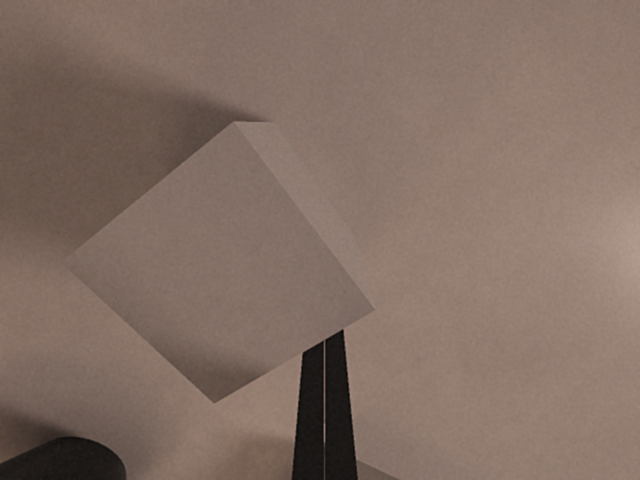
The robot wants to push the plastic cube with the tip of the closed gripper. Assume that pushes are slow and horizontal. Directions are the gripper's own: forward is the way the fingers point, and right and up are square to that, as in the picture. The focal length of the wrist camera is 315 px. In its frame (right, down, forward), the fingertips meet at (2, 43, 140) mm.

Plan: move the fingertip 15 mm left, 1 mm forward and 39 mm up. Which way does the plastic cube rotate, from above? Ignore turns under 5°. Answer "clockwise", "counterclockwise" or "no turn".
counterclockwise

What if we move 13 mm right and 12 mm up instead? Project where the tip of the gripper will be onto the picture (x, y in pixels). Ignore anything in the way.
(353, 315)

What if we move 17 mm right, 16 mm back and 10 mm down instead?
(366, 384)

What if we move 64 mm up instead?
(323, 195)

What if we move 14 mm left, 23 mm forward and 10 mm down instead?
(296, 323)
